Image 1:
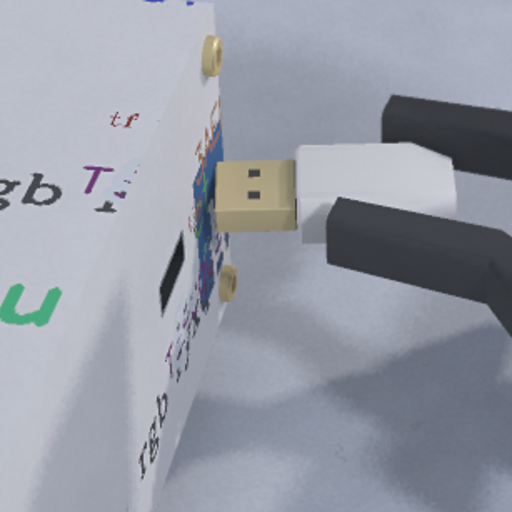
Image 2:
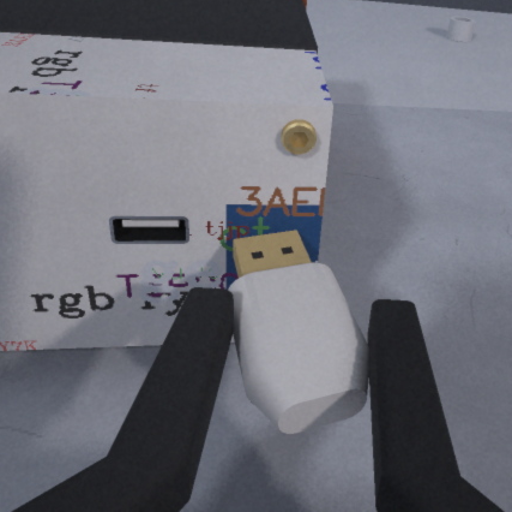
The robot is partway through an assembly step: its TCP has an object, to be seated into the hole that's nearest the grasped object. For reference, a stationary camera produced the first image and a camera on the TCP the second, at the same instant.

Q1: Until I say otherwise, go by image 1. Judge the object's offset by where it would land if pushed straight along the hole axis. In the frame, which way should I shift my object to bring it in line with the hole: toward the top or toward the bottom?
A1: bottom
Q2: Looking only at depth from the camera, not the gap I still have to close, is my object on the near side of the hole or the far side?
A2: It's on the far side.
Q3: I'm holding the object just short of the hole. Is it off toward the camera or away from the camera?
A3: It's off away from the camera.
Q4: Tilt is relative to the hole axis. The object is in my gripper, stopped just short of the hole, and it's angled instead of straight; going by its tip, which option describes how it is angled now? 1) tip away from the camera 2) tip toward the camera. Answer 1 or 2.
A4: 2
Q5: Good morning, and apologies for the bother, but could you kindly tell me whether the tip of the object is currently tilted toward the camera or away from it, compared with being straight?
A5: Toward
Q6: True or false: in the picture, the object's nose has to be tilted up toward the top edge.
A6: True
